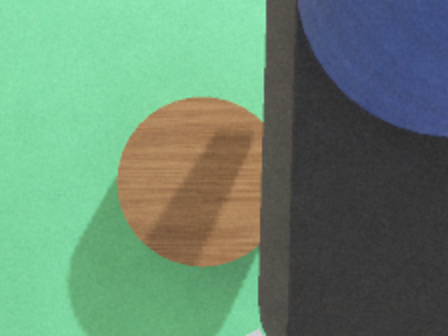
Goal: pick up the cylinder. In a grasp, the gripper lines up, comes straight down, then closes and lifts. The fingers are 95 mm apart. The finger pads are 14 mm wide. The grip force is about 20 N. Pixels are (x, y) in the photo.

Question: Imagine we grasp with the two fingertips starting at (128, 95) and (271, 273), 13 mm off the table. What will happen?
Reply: It's held firmly, and lifts cleanly.
